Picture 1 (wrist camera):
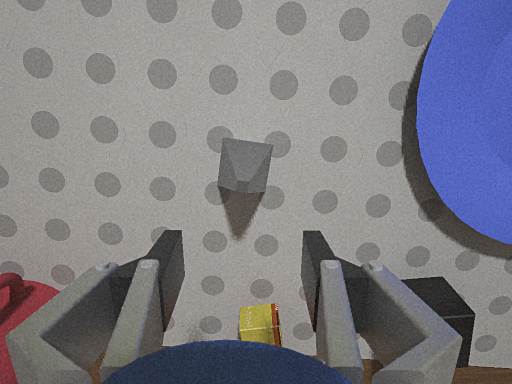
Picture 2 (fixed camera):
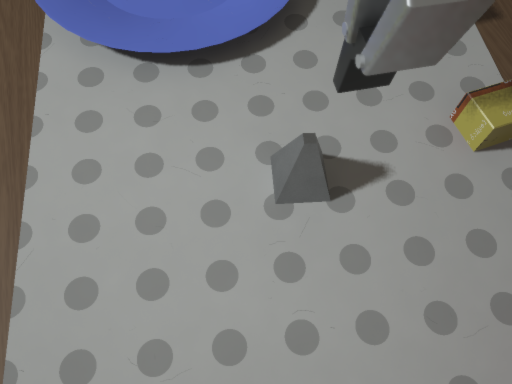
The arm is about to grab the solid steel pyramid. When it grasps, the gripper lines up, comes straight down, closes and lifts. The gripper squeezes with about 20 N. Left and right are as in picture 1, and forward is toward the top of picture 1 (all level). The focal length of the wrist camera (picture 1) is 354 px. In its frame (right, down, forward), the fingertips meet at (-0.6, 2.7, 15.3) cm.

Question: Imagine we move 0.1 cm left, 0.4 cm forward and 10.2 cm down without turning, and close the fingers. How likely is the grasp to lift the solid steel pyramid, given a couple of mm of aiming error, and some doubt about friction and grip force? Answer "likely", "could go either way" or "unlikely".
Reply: likely

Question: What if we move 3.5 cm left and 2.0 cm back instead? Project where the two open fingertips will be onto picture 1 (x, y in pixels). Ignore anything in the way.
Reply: (109, 292) and (223, 292)

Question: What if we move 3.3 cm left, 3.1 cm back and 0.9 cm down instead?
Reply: (124, 301) and (229, 301)

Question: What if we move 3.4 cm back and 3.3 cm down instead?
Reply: (199, 277) and (291, 277)

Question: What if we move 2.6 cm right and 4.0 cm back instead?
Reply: (245, 328) and (354, 328)

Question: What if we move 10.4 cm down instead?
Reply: (211, 179) and (283, 179)

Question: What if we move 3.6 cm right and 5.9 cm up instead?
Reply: (274, 363) and (460, 363)

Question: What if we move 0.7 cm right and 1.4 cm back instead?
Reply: (201, 280) and (316, 281)
